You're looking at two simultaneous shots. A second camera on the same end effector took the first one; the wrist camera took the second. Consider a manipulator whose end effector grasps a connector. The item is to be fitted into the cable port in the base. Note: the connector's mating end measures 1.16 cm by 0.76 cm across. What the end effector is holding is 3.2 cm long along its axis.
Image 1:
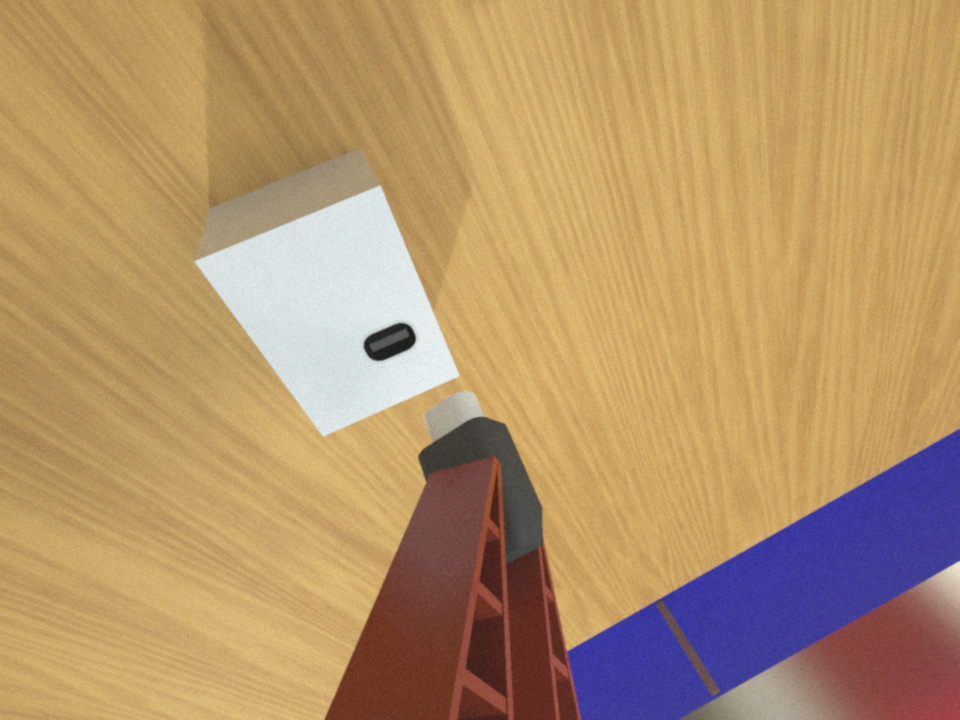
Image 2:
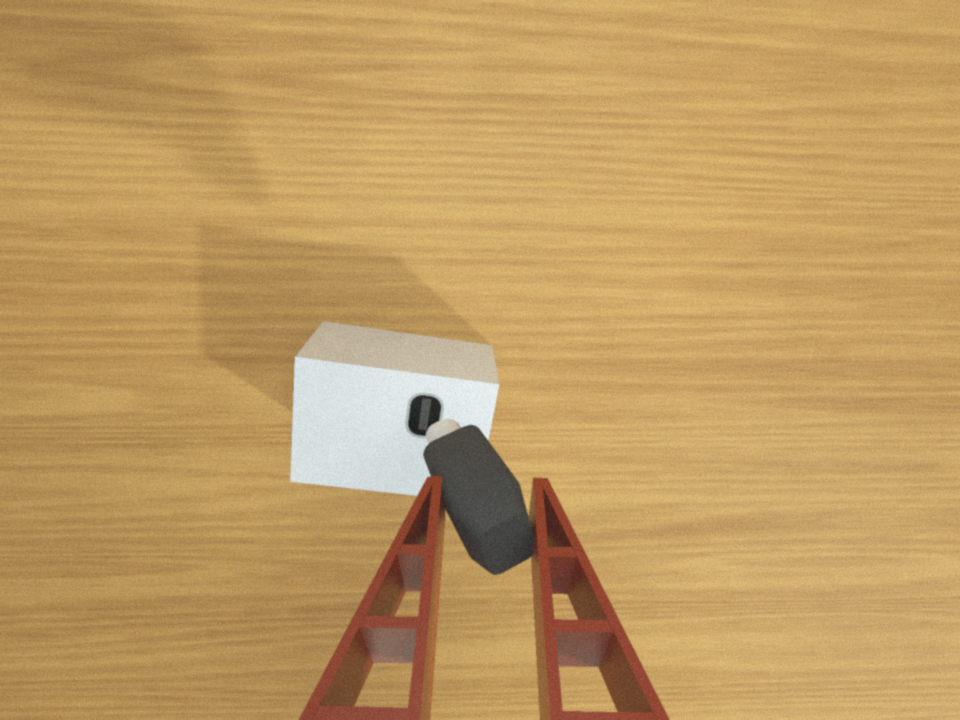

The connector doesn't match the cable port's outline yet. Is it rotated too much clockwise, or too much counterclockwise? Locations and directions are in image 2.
It's rotated too much counterclockwise.

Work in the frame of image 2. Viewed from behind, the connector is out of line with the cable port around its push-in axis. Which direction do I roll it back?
Clockwise

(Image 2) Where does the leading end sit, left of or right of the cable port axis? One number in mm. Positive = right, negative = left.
+5

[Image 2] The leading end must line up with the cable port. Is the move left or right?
Left

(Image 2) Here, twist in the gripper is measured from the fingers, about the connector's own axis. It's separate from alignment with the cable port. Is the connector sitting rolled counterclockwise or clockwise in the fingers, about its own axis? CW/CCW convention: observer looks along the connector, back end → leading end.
Counterclockwise
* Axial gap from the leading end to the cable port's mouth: 23 mm
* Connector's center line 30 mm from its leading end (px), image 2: (503, 535)

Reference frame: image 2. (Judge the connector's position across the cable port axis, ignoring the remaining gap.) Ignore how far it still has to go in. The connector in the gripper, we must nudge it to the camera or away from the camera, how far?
Away from the camera, 7 mm.
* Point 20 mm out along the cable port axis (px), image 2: (419, 456)
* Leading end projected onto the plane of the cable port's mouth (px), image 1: (424, 346)
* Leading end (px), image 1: (449, 405)
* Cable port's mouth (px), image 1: (390, 342)
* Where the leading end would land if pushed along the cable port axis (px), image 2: (447, 395)
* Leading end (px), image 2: (445, 440)

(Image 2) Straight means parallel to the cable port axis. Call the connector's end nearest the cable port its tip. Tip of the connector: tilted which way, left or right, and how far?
22° to the left
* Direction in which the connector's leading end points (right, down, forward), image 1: [-0.35, -0.80, 0.48]
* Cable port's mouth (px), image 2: (424, 415)
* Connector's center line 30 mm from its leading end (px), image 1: (503, 546)
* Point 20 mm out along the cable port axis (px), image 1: (407, 394)

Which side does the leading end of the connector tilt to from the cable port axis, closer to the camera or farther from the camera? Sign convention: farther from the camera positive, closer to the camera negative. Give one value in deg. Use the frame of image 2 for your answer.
-4
